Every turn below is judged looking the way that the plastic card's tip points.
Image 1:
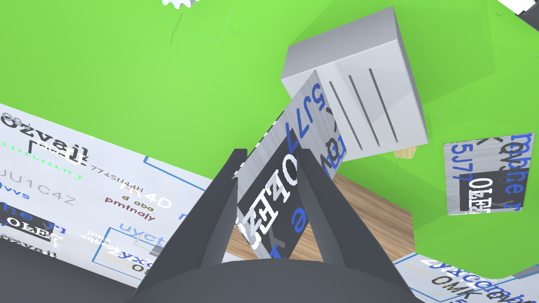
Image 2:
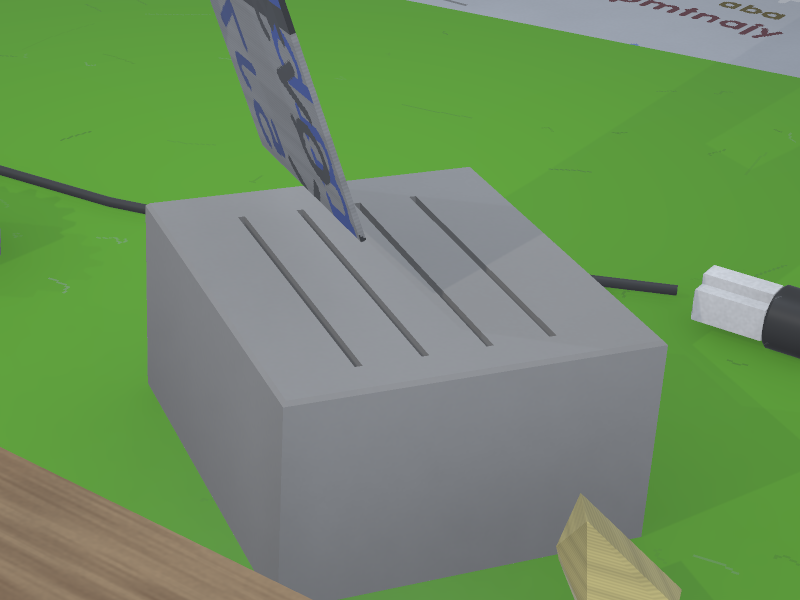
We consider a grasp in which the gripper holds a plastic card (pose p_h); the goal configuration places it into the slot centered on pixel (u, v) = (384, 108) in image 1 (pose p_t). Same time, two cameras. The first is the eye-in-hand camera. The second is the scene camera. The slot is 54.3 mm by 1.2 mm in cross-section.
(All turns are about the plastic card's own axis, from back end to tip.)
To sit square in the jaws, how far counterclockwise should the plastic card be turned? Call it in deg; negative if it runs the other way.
-27

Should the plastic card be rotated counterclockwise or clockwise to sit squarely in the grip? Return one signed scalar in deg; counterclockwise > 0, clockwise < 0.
-27
